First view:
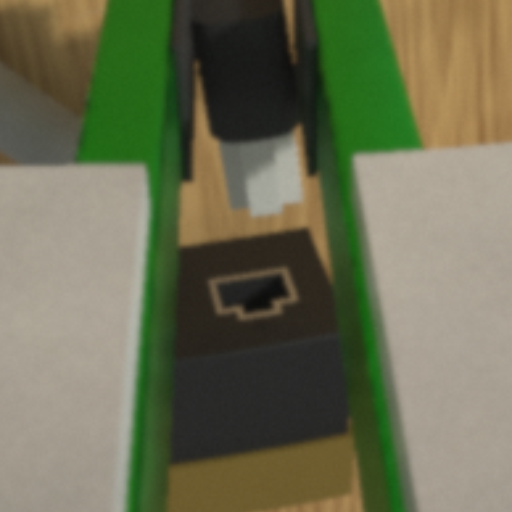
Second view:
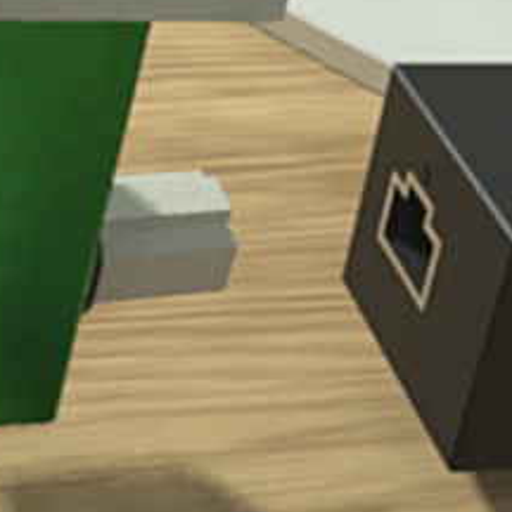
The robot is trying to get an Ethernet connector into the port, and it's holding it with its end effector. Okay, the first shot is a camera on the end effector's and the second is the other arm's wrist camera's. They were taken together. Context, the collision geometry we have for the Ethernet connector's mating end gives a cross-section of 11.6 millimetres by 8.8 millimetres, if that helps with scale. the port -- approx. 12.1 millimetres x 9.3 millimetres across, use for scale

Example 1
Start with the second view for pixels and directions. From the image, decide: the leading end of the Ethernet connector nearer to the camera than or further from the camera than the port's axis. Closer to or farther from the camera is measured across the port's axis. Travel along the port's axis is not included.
Further
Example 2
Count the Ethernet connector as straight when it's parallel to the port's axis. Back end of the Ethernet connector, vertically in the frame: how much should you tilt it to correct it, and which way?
3°, up
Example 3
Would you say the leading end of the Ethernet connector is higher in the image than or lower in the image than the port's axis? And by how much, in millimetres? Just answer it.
Higher, 2 mm
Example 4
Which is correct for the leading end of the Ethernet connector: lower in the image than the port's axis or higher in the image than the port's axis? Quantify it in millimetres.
Higher, 2 mm
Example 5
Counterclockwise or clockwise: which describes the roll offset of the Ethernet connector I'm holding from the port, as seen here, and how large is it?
Clockwise, 10°.
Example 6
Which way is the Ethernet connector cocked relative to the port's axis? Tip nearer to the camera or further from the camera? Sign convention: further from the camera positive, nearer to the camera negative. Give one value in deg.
4
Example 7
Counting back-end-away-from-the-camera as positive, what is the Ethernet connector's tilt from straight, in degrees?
-4 degrees
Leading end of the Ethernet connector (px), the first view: [266, 194]
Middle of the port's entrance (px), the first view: [252, 290]
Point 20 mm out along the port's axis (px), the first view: [248, 202]
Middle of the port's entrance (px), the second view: [408, 239]
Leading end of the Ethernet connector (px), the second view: [214, 229]
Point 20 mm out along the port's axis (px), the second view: [232, 245]
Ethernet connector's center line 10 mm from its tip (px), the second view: [125, 237]
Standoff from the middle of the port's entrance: 21 mm
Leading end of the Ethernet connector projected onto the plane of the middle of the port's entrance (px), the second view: [398, 225]
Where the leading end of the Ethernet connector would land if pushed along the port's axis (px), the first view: [269, 287]
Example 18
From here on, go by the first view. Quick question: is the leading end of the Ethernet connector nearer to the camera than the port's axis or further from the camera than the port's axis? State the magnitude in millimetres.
Further, 1 mm
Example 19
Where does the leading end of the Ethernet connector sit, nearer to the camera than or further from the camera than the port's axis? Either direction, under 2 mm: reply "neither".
neither
